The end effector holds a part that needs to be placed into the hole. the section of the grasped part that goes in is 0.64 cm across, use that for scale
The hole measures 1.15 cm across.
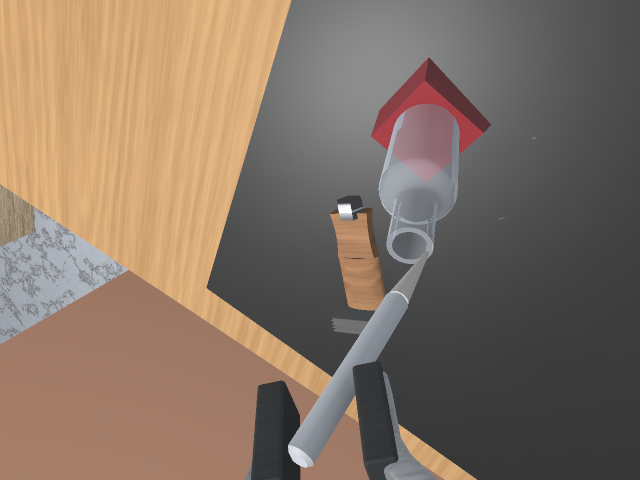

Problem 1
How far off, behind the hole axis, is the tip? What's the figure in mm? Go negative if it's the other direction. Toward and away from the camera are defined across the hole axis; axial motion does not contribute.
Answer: -1.2
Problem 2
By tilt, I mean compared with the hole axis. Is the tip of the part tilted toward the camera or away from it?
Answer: toward
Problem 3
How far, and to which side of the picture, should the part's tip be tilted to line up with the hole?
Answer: 18° to the left
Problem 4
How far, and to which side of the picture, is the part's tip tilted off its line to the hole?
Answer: 18° to the right
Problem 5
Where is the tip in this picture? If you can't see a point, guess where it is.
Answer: (427, 252)
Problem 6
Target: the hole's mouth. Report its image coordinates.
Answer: (409, 246)
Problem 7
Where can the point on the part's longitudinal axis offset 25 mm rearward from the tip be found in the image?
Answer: (394, 305)
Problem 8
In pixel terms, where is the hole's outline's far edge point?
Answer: (408, 259)
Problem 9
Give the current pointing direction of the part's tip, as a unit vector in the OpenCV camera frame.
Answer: [0.51, -0.59, 0.62]
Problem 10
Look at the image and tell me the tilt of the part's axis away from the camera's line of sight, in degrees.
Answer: 45°
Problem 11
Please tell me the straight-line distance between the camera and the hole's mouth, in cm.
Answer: 16.6 cm
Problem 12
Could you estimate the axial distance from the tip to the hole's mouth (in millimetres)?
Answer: 3.6 mm
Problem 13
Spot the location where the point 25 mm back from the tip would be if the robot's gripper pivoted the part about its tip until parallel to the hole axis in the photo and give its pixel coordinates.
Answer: (421, 308)
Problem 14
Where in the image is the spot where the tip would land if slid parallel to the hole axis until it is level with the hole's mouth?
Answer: (428, 245)
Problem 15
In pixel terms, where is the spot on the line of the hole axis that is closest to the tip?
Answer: (408, 253)
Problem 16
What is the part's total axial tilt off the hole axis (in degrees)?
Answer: 18°
